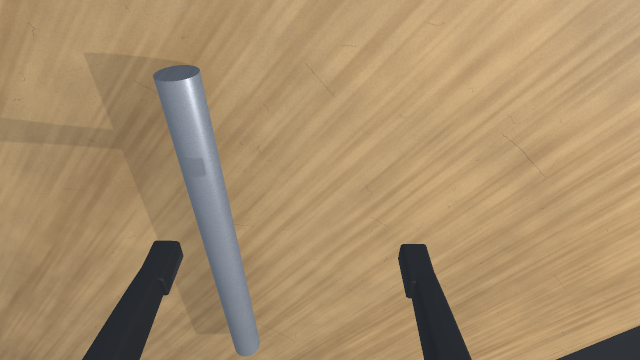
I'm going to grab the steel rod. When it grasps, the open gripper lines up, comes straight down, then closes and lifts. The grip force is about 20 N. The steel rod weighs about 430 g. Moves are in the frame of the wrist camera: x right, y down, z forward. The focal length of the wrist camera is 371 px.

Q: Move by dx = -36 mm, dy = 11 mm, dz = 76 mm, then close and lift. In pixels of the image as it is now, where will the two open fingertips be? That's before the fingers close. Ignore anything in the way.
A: (168, 243) and (309, 245)

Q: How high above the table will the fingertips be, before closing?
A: 6 mm

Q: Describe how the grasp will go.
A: It's held firmly, and lifts cleanly.

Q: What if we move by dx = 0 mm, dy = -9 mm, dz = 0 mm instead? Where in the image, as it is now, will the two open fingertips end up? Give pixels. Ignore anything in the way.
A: (182, 223) and (398, 226)

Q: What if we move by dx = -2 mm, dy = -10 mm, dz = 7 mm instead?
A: (183, 220) and (390, 223)

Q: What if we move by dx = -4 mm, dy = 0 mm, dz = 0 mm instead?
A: (171, 248) and (387, 251)

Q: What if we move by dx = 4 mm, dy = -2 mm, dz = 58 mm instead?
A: (230, 224) and (384, 226)

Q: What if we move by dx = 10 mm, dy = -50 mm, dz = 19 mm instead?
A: (221, 123) and (413, 126)

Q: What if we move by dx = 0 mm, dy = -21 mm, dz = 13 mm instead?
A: (194, 191) and (393, 194)
